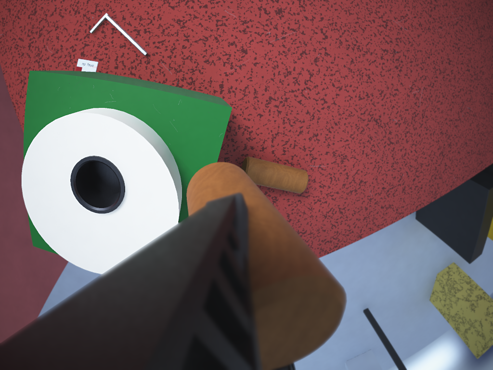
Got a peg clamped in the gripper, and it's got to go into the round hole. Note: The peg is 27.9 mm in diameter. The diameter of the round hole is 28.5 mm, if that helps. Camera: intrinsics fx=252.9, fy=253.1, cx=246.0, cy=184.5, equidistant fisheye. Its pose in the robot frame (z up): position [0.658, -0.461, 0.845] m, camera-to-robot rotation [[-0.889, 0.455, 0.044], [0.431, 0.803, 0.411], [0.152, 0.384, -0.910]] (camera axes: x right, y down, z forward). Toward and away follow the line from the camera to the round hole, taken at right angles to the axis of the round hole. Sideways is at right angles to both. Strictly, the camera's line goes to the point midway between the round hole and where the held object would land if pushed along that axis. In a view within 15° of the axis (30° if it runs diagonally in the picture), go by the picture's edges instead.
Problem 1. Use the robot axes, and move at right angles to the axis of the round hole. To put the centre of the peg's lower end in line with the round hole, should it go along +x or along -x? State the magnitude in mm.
+x, 64 mm

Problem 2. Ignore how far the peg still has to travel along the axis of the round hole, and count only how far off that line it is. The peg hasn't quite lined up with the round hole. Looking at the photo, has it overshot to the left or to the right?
It has overshot to the right.

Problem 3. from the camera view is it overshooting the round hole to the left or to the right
to the right

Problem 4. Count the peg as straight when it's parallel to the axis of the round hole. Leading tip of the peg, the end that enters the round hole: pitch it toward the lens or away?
Toward the lens

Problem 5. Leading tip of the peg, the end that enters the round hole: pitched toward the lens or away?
Away

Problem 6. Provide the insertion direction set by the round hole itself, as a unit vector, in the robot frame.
[0.00, 0.00, -1.00]

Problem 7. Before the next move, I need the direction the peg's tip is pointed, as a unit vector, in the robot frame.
[0.11, -0.01, -0.99]

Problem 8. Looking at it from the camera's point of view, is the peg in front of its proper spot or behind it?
front

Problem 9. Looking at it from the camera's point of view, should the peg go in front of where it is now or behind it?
behind

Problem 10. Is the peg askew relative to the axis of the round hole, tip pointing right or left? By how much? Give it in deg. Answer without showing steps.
Left, 4°

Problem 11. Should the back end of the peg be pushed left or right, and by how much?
Left, 4°

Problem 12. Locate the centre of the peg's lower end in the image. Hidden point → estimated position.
(219, 192)

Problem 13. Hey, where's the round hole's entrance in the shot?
(96, 186)

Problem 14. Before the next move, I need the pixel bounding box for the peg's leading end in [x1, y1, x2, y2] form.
[191, 165, 246, 217]

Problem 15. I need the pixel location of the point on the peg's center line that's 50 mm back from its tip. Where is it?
(252, 266)

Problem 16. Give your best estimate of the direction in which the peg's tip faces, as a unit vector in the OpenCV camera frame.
[-0.26, -0.34, 0.90]

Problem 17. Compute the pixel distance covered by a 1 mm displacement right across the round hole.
1.7

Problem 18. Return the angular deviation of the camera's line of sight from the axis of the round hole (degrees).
33°

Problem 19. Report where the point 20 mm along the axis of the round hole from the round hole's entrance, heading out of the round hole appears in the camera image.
(81, 202)

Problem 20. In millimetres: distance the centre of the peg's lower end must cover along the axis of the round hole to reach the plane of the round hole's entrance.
28 mm

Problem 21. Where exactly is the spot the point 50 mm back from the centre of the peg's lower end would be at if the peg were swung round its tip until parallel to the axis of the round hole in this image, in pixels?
(231, 274)

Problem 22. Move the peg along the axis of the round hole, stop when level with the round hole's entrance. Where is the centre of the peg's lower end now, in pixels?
(216, 170)
